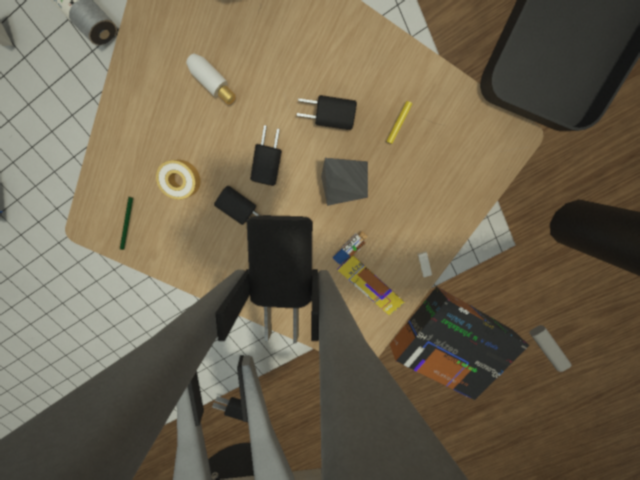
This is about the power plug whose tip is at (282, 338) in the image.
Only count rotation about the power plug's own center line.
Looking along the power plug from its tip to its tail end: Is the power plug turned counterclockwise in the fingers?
yes
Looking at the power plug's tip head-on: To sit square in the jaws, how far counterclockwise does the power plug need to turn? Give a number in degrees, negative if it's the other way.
-7
